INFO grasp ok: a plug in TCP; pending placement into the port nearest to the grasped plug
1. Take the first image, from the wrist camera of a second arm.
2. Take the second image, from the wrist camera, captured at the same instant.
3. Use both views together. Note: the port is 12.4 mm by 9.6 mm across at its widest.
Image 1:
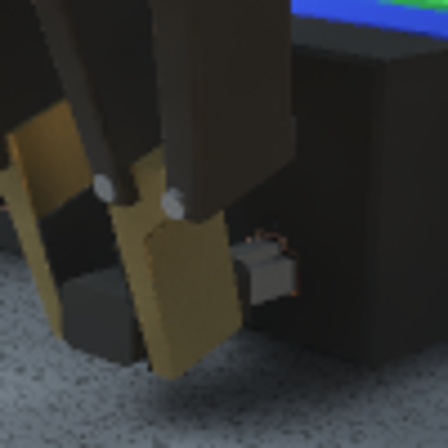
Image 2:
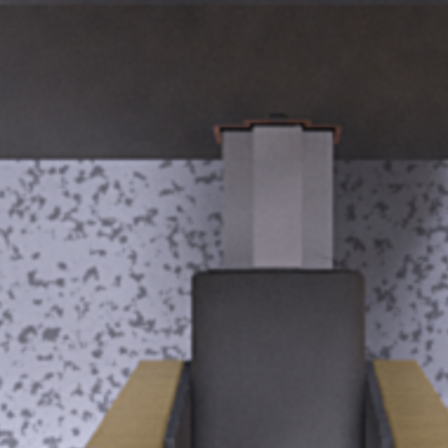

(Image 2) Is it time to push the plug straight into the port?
Yes. It's lined up and straight, so guide it straight in.
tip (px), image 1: (270, 268)
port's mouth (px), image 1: (271, 266)
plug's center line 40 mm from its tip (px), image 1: (117, 316)
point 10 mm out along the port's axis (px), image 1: (235, 277)
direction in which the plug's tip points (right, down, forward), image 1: [0.67, -0.30, 0.68]
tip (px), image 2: (277, 136)
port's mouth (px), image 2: (277, 134)
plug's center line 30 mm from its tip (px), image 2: (278, 412)
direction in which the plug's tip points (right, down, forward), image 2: [0.00, -1.00, 0.00]
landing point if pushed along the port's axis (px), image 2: (277, 135)
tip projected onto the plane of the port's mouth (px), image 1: (271, 268)
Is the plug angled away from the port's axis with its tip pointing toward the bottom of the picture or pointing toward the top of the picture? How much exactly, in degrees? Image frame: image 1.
up, 0.1°
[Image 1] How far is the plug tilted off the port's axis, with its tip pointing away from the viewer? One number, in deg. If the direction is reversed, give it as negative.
+0.1
